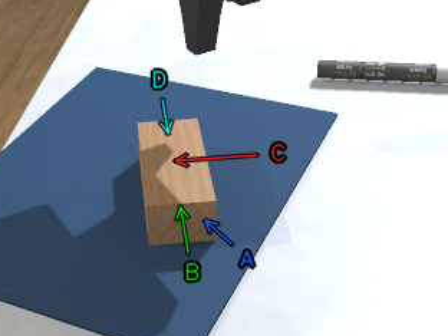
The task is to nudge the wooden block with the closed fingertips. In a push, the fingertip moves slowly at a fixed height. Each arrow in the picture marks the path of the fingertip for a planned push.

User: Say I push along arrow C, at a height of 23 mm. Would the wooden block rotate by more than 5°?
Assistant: Yes
